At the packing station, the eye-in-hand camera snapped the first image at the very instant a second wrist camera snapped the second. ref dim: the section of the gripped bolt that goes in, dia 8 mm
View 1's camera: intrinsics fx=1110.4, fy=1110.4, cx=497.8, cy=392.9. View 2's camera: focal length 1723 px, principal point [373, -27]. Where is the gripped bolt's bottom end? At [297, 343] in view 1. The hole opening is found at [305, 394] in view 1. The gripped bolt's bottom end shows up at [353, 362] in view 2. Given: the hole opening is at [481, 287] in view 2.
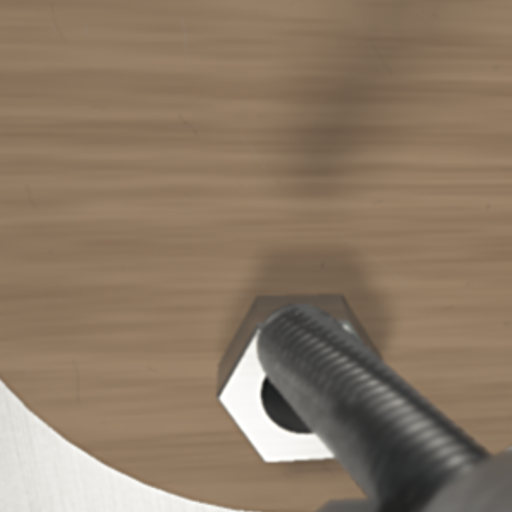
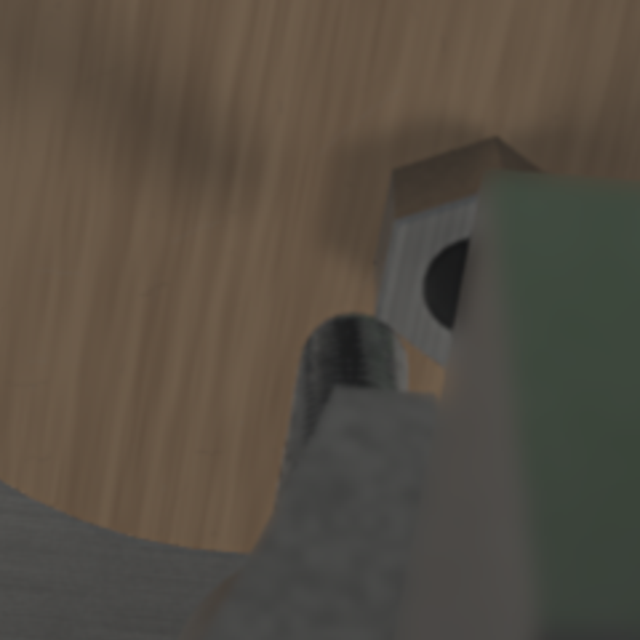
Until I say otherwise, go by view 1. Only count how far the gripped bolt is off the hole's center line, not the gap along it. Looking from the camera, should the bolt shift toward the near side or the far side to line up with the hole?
Far side

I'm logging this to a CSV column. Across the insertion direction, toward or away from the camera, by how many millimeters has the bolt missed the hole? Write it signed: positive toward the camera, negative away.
10.1

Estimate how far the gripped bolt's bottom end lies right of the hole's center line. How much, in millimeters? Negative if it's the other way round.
-0.3

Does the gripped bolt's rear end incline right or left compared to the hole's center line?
Right

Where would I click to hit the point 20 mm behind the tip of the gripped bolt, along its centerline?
[369, 417]

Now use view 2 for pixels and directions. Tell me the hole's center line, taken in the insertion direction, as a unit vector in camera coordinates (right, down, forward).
[0.00, -0.36, 0.93]

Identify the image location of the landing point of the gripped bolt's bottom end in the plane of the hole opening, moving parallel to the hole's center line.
[355, 279]

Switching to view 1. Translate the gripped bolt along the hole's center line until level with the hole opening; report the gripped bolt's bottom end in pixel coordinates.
[292, 303]
